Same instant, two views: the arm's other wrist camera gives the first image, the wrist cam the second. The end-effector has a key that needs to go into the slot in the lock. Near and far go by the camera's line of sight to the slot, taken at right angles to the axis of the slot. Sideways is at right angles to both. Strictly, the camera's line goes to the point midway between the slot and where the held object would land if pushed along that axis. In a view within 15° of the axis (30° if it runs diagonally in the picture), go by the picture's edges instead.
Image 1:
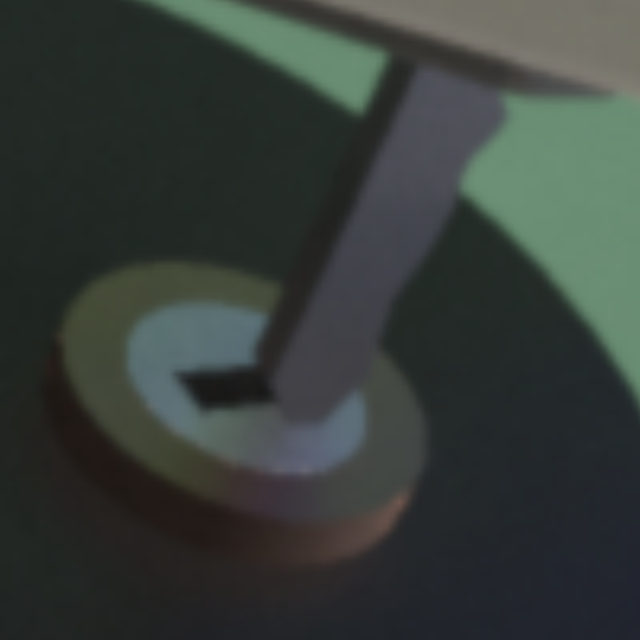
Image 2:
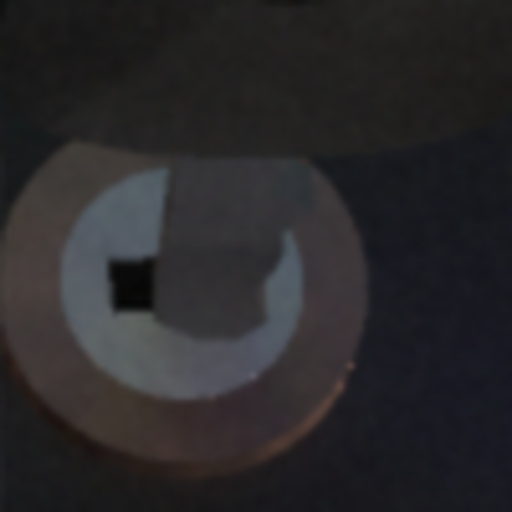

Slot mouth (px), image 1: (247, 385)
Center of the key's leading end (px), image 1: (297, 410)
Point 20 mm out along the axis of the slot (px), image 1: (398, 68)
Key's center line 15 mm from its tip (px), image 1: (409, 176)
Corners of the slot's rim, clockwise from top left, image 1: (170, 372), (292, 359), (322, 398), (199, 413)
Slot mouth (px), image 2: (181, 281)
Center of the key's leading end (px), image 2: (217, 319)
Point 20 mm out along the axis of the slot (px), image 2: (207, 144)
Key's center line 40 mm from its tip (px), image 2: (277, 12)
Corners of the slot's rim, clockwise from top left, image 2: (106, 260), (250, 249), (257, 303), (112, 314)
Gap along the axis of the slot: 0.2 mm
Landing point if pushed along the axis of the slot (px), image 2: (217, 320)
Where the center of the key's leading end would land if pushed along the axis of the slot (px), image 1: (295, 412)
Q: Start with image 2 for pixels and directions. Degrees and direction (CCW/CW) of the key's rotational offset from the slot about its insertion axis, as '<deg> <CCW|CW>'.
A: 4 CW
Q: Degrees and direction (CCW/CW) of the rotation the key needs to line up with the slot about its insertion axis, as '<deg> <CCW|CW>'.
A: 4 CCW
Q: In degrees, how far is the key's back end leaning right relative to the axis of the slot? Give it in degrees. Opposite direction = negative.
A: -1
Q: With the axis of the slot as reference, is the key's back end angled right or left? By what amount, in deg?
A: Left, 1 degree
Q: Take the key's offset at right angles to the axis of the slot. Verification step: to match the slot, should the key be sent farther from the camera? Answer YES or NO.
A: YES
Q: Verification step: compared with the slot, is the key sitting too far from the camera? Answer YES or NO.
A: NO
